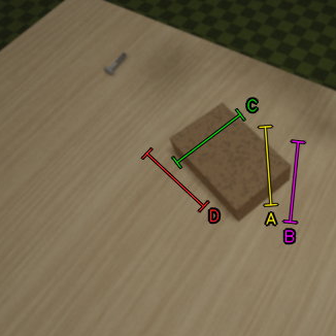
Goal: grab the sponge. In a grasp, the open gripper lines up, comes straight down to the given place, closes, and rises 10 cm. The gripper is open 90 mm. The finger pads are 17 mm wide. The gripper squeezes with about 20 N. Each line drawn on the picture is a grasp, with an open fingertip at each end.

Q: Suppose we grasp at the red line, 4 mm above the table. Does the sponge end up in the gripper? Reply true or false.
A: false
